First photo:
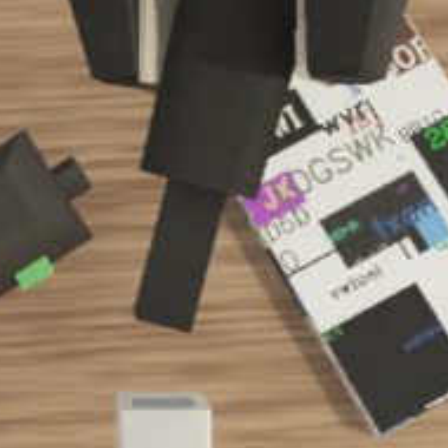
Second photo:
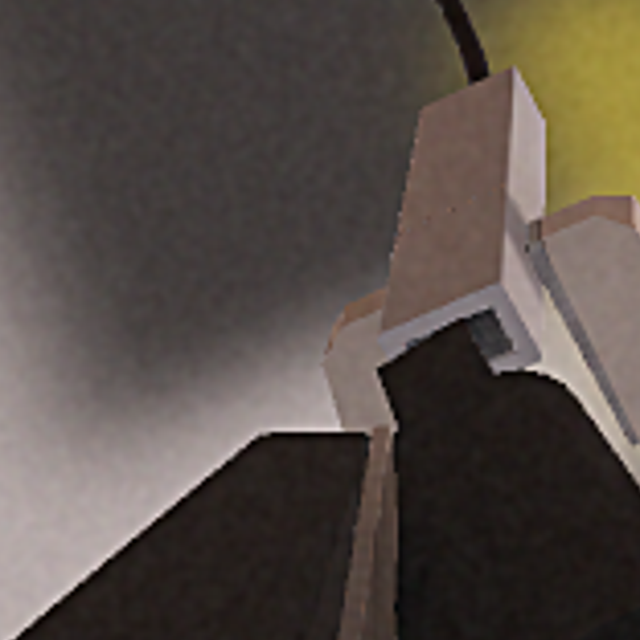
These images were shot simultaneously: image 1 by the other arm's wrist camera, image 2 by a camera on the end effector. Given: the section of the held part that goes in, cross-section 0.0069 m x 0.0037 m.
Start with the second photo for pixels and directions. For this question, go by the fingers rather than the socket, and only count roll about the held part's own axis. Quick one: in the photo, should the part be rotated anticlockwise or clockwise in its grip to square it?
It should be rotated clockwise in its grip.
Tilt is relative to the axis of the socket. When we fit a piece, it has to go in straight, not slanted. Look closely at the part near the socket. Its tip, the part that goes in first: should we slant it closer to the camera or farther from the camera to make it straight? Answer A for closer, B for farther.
A
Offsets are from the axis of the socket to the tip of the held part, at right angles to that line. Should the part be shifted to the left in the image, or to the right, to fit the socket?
It should be shifted to the right.
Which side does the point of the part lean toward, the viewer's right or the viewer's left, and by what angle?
The viewer's left, 12°
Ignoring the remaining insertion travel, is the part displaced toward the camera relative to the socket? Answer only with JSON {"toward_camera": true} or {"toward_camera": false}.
{"toward_camera": true}
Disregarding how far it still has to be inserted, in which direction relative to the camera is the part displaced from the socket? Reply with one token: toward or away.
toward
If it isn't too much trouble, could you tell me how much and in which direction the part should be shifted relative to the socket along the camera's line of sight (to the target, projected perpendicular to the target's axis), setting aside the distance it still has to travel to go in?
3 mm away from the camera
